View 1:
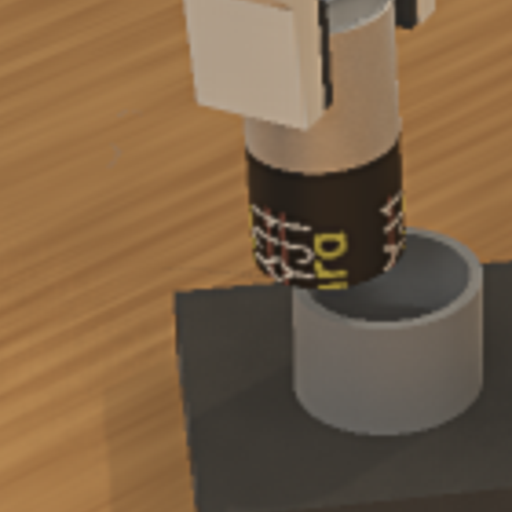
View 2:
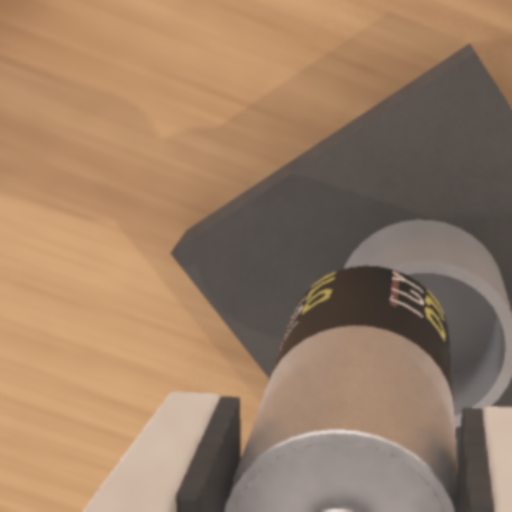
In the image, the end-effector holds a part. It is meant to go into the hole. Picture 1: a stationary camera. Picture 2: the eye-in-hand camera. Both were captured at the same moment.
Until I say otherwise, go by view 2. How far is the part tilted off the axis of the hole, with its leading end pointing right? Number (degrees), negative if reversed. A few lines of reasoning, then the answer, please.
Leading end at [369, 340]
30 mm back along its center line: [354, 440]
If it were straight, that would be at [361, 444]
The difference has a component of 6.7 px left
At about 7.75 px/mm, that's 6.7 / 7.75 = 0.9 mm
Its back end leans asin(0.9 / 30) = 2° that way, so its leading end points right
Answer: +2
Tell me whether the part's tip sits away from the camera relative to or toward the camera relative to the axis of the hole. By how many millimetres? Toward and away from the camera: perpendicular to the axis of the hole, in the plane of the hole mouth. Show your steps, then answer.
View 2: leading end at [369, 340], hole at [423, 349]
View 1: leading end at [329, 248], hole at [387, 276]
Let g be the gap along the axis, d the offset away from view 2's camera, and s the offset to the right in view 2
s ≈ -9.2 mm
In view 2 it looks -1.9 mm out along the axis: 0.45 g + 0.89 d + 0.06 s = -1.9
In view 1 it looks 5.0 mm out along the axis: 0.84 g - 0.25 d + 0.48 s = 5.0
Solving: g = 9.4 mm, d = -6.2 mm
Answer: Toward, 6.2 mm
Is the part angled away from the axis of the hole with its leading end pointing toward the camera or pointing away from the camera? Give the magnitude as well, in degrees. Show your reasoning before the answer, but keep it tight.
Leading end at [369, 340]
30 mm back along its center line: [354, 440]
If it were straight, that would be at [361, 444]
The difference has a component of 4.1 px toward the camera
At about 6.84 px/mm, that's 4.1 / 6.84 = 0.6 mm
Its back end leans asin(0.6 / 30) = 1° that way, so its leading end points away from the camera
Answer: Away, 1°
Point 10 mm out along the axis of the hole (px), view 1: [386, 227]
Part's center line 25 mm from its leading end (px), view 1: [321, 123]
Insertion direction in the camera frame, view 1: [-0.05, 0.91, 0.41]
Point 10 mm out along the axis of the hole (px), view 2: [425, 377]
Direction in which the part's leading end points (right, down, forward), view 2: [0.02, -0.25, 0.97]
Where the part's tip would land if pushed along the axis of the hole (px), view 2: [370, 316]
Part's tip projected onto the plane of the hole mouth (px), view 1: [330, 294]
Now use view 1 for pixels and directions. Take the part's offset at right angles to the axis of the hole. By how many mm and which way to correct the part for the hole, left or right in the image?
9.8 mm right
